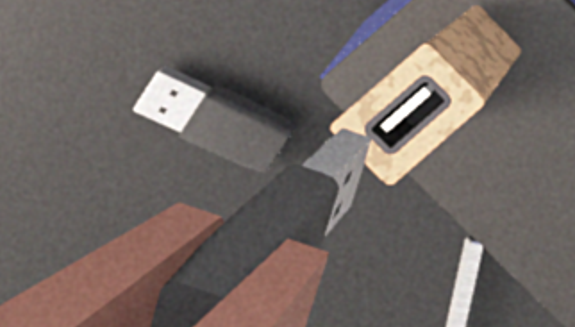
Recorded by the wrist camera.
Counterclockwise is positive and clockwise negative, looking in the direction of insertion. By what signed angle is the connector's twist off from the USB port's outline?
+27°
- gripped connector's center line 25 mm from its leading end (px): (238, 282)
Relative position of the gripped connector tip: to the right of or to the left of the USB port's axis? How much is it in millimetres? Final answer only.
left, 2 mm
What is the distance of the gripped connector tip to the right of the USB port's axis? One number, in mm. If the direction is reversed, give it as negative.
-2
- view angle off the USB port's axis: 24°
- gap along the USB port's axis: 22 mm
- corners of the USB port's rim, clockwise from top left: (369, 128), (425, 80), (445, 101), (390, 149)
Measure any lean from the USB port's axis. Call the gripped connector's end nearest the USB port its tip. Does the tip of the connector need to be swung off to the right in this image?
No.
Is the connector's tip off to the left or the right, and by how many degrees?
The right, 6°
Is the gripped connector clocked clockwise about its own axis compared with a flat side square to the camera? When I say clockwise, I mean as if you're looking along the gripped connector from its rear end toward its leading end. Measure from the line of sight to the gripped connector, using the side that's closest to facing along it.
no
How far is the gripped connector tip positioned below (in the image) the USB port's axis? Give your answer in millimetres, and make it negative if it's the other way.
0
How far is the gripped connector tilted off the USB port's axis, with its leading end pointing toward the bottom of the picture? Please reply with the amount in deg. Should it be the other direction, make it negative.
-8
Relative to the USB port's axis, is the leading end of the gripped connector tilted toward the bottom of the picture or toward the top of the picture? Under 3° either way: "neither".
up
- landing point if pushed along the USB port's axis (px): (397, 117)
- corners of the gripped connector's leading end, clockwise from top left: (342, 125), (373, 136), (350, 207), (320, 196)
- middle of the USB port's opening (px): (408, 114)
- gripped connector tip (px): (346, 167)
